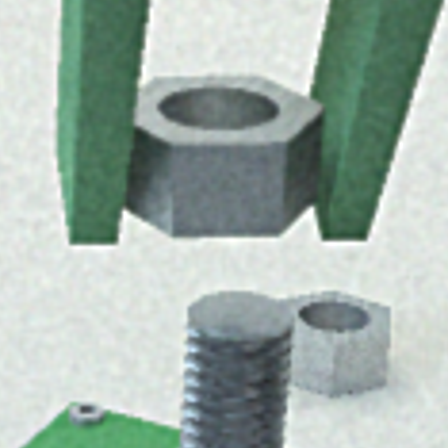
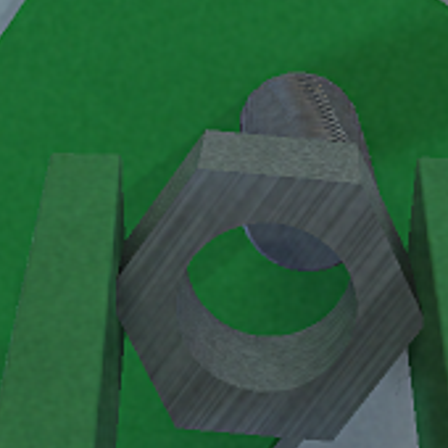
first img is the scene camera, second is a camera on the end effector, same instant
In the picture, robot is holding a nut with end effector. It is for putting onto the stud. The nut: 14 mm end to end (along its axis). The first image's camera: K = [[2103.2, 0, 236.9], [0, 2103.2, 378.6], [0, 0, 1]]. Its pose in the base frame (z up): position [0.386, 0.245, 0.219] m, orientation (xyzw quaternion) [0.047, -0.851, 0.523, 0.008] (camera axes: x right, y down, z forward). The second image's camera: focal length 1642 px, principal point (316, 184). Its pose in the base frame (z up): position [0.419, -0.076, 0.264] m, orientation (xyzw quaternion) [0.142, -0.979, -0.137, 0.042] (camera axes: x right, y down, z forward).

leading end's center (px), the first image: (216, 200)
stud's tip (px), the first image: (240, 311)
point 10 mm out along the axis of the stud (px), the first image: (245, 247)
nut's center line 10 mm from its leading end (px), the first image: (217, 133)
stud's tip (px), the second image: (309, 207)
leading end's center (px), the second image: (269, 259)
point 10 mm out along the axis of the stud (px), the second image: (313, 235)
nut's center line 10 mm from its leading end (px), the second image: (267, 294)
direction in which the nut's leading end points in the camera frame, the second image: [-0.01, -0.29, 0.96]
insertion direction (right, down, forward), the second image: [-0.04, -0.28, 0.96]
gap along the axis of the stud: 17 mm
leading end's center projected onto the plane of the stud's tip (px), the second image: (267, 208)
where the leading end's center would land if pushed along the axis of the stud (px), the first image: (209, 313)
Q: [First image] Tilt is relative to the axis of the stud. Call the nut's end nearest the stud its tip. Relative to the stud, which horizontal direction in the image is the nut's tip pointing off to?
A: Right
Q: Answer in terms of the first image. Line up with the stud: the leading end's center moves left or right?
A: right
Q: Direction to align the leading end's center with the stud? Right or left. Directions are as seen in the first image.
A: right
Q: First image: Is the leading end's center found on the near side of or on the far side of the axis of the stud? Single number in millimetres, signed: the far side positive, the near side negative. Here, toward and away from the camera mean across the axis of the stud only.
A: -1
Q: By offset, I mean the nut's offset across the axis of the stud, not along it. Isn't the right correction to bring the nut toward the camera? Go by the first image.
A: No
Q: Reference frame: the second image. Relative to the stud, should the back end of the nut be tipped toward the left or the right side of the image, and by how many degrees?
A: Toward the right side, 2 degrees
